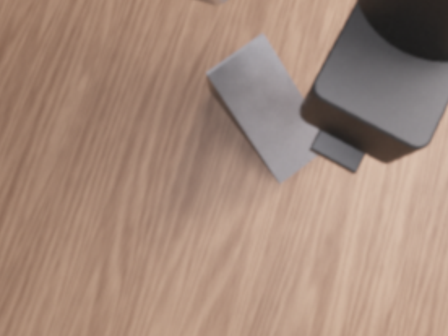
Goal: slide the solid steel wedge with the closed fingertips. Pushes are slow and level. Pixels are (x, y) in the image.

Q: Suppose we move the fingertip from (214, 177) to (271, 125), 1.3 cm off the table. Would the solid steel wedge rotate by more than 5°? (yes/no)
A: yes
